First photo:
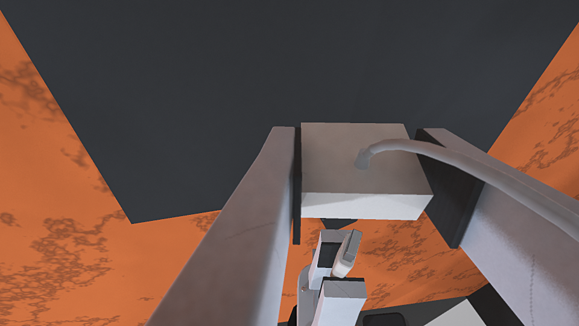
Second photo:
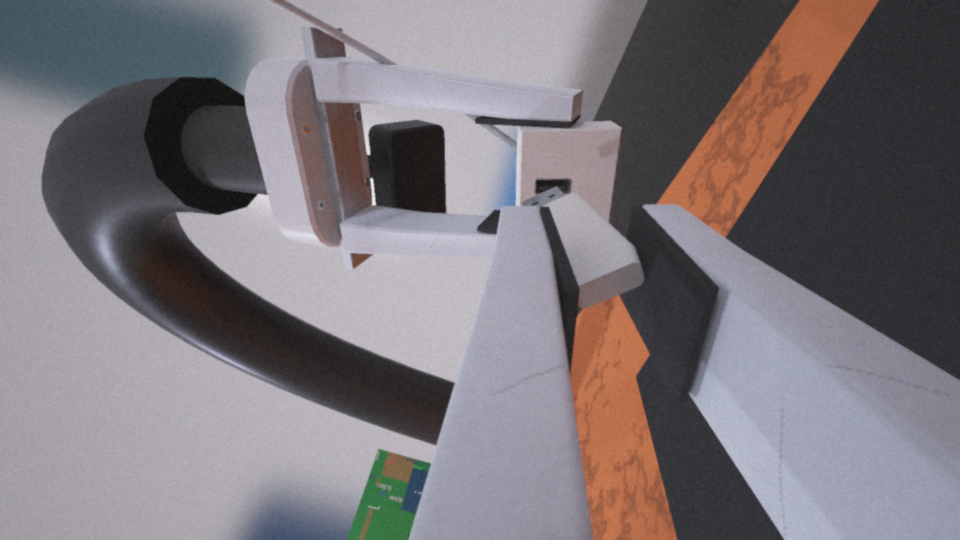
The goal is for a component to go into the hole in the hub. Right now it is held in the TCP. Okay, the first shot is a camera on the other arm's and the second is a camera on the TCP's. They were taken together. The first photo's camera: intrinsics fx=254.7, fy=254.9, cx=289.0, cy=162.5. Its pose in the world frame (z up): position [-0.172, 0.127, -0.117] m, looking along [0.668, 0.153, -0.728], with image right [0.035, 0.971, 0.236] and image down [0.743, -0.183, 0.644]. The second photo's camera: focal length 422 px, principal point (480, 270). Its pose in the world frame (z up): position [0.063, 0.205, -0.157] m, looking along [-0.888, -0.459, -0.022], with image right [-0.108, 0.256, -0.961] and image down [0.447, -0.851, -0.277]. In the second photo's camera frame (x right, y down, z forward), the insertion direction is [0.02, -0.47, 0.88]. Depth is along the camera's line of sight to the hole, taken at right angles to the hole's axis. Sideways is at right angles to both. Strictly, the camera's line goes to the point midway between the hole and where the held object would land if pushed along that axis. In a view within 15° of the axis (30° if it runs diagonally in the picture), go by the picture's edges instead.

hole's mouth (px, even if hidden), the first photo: (353, 191)
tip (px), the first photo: (354, 242)
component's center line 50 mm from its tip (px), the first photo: (338, 266)
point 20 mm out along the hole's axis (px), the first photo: (346, 217)
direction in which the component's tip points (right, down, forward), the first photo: [-0.02, -0.56, -0.83]
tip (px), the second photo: (541, 200)
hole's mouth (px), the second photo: (552, 186)
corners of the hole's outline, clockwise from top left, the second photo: (536, 179), (570, 179), (569, 193), (535, 193)
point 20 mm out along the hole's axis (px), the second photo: (561, 204)
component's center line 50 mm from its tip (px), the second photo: (602, 277)
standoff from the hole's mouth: 28.1 mm
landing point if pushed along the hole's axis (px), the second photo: (532, 175)
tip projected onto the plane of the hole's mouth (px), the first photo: (367, 208)
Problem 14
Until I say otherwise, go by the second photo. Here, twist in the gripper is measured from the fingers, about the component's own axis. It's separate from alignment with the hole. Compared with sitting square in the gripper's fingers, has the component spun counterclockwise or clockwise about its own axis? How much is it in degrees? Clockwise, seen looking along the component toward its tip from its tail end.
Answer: counterclockwise, 22.0°
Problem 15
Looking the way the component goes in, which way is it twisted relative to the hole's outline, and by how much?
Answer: Counterclockwise, 22.1°
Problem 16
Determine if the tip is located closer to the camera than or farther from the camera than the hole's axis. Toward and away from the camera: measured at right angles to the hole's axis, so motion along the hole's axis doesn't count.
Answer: closer
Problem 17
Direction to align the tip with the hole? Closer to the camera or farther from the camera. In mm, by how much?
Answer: farther, 7.1 mm
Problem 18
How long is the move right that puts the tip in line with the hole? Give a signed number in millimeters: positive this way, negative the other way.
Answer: +5.4
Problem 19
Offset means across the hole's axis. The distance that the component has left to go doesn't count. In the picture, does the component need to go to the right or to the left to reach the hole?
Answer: It needs to go to the right.
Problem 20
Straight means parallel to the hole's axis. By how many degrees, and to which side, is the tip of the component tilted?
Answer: 7.7° to the left
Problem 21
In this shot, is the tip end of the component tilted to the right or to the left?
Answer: It's tilted to the left.
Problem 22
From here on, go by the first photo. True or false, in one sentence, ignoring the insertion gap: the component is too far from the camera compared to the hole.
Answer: False, it is not too far from the camera.
